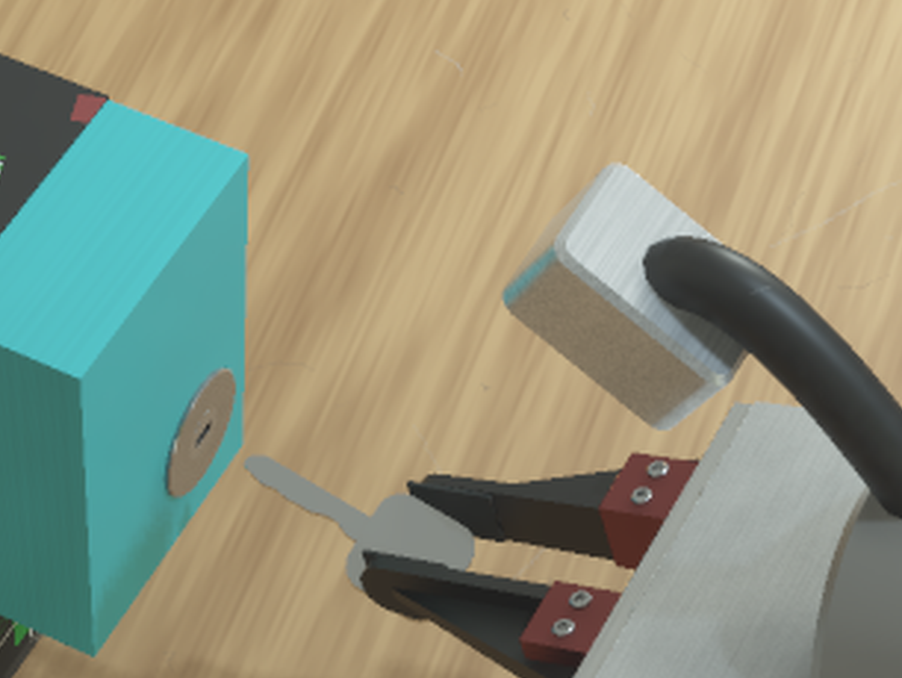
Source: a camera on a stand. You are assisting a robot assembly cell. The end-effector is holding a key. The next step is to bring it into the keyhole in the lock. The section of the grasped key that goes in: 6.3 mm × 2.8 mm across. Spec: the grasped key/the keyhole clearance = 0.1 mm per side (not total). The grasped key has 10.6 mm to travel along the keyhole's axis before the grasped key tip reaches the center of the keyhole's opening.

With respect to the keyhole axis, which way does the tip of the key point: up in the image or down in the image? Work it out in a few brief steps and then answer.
Tip at (245, 461)
30 mm back along its center line: (362, 530)
If it were straight, that would be at (367, 513)
The difference has a component of 17.4 px down in the image
At about 4.61 px/mm, that's 17.4 / 4.61 = 3.8 mm
Its back end leans asin(3.8 / 30) = 7° that way, so its tip points up in the image
Answer: Up
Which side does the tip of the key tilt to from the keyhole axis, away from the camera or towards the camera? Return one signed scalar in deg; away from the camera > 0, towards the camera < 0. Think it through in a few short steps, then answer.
If it were straight, the key would be seen about 73° from end-on
It's seen about 81° from end-on
Its back end leans 81 - 73 = 8° away from the camera, so its tip points towards the camera
Answer: -8
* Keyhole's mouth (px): (203, 434)
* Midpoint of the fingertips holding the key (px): (392, 538)
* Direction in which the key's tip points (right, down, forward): [-0.84, -0.51, 0.18]
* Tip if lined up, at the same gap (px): (245, 452)
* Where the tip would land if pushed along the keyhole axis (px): (203, 443)
